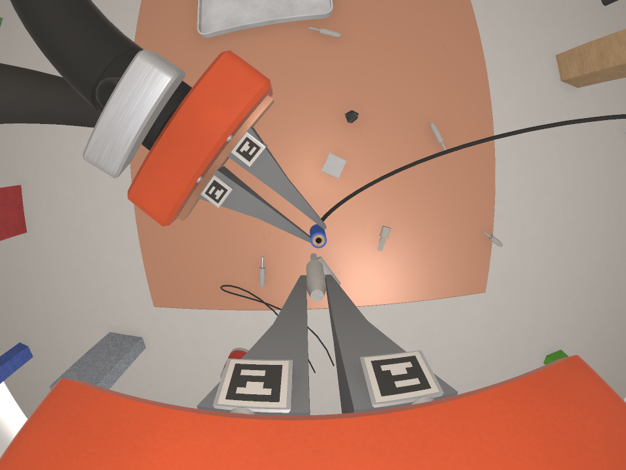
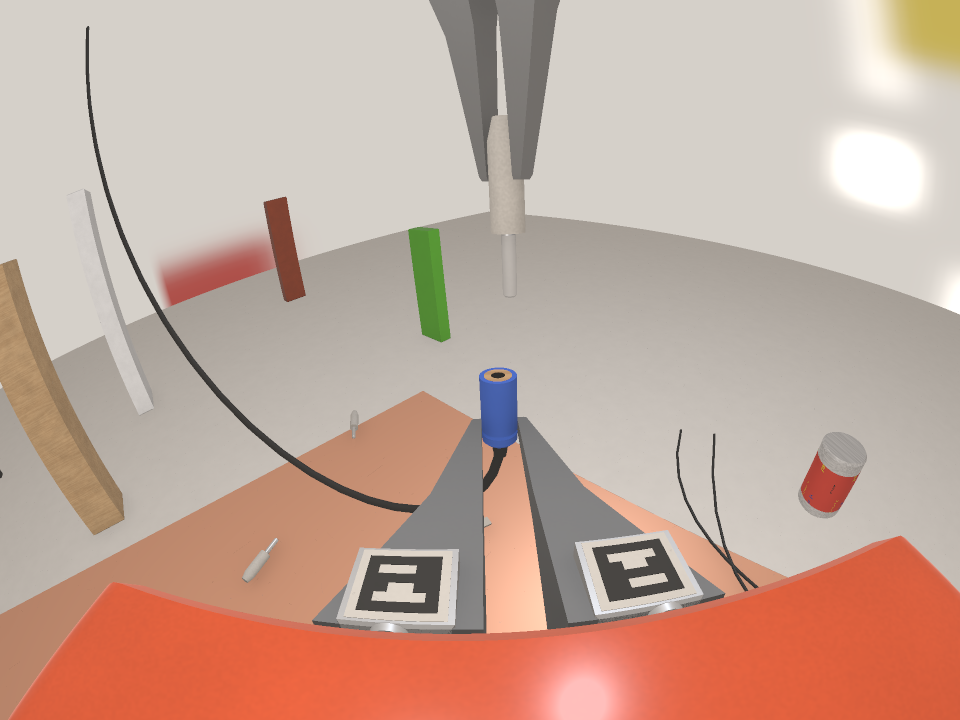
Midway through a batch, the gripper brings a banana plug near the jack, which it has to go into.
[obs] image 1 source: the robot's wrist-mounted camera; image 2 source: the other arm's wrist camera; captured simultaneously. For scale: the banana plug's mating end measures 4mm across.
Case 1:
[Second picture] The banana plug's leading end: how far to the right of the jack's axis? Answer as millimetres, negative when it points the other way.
4.2
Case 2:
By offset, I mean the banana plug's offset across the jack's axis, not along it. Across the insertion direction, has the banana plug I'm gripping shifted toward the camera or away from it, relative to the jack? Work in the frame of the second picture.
It has shifted toward the camera.
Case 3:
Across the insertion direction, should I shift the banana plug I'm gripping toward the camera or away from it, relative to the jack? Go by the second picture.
I should shift it away from the camera.
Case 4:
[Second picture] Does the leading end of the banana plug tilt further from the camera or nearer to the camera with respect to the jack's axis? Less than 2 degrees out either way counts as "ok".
ok
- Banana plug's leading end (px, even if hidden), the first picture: (313, 255)
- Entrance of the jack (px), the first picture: (318, 240)
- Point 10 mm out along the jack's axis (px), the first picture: (319, 245)
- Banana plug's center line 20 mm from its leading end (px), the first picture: (314, 269)
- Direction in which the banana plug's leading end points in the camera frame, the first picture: [-0.03, -0.29, 0.96]
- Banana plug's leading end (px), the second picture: (510, 296)
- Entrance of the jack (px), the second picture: (497, 375)
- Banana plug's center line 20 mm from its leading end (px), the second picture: (507, 225)
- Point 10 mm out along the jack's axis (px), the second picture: (497, 344)
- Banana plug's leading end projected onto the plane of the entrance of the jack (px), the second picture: (511, 377)
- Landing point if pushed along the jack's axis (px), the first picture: (312, 242)
